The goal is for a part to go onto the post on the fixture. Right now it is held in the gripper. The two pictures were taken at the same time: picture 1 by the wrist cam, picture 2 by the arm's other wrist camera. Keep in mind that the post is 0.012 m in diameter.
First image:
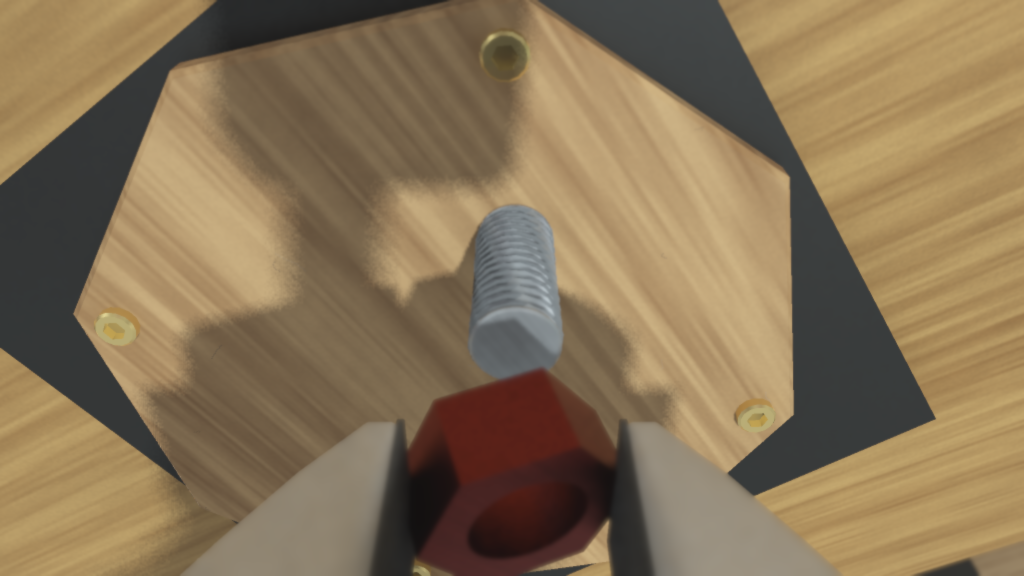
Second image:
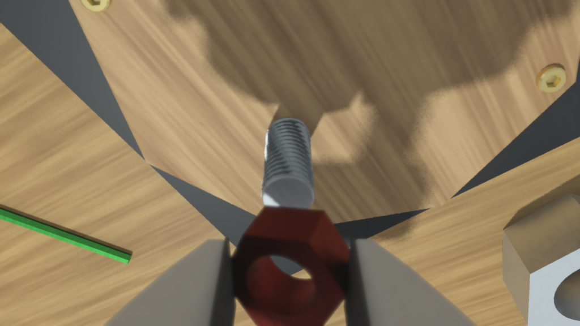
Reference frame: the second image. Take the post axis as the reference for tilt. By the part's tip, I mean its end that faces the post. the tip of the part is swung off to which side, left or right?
right

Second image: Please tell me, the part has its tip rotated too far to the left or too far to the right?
Too far to the right.

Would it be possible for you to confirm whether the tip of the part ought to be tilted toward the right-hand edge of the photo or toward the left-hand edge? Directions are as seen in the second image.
It ought to be tilted toward the left-hand edge.

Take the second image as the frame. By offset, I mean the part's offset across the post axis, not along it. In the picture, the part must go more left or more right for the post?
More left

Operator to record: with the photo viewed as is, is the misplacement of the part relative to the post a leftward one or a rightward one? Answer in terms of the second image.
Rightward

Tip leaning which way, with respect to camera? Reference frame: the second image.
Away from the camera.
